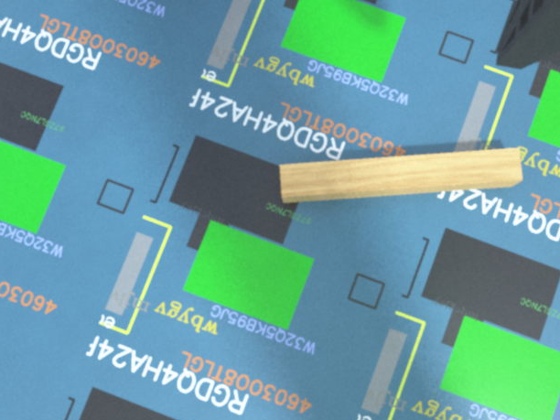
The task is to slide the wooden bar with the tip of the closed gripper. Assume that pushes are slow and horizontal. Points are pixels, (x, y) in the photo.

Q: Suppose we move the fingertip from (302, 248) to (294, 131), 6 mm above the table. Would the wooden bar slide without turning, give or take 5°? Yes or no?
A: No
